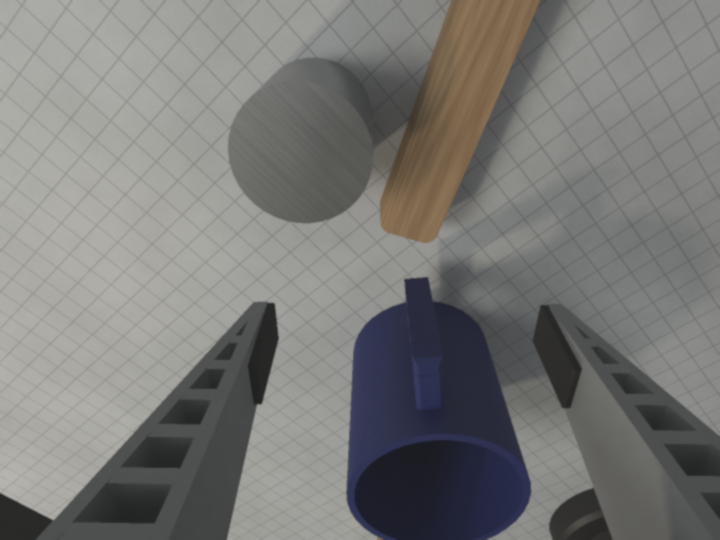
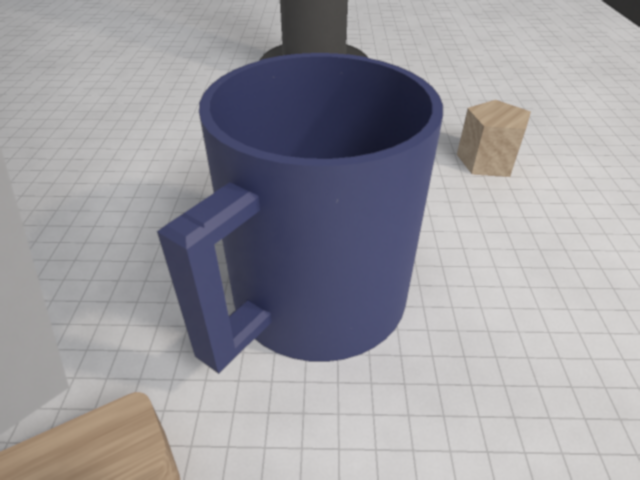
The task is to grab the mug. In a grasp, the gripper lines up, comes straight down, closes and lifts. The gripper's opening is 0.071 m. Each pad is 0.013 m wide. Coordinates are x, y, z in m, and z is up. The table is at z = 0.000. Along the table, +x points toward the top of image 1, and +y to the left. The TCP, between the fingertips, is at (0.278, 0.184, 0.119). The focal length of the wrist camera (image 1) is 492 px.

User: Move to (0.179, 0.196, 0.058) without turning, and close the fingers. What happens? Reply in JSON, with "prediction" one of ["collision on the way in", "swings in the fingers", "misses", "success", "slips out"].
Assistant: {"prediction": "success"}

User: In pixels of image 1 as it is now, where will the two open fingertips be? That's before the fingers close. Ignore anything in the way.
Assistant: (289, 409) and (436, 411)
